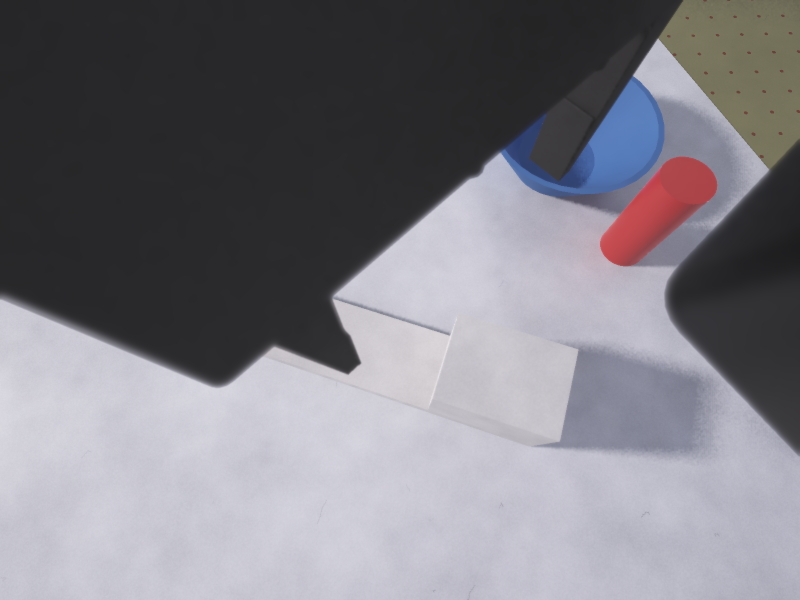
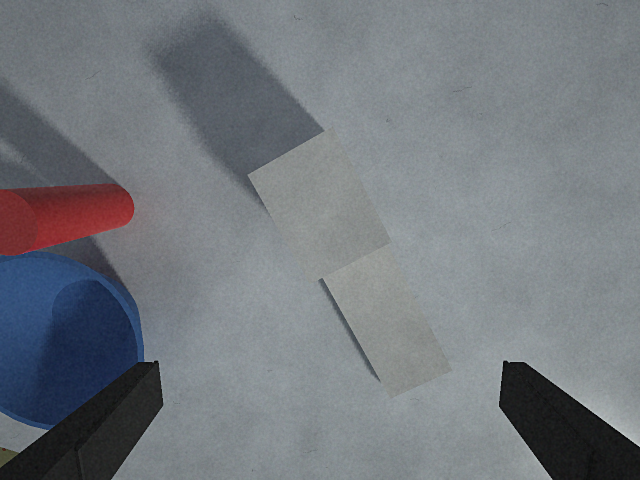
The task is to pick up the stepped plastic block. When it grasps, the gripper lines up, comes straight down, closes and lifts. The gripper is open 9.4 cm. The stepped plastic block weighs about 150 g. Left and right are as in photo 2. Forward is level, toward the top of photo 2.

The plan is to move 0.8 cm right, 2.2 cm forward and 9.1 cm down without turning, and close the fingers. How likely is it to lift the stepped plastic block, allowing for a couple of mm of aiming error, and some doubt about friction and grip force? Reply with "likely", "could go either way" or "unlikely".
likely

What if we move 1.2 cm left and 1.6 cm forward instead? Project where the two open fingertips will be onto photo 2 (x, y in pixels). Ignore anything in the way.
(113, 330) and (461, 329)

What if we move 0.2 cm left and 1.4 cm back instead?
(160, 427) and (489, 429)
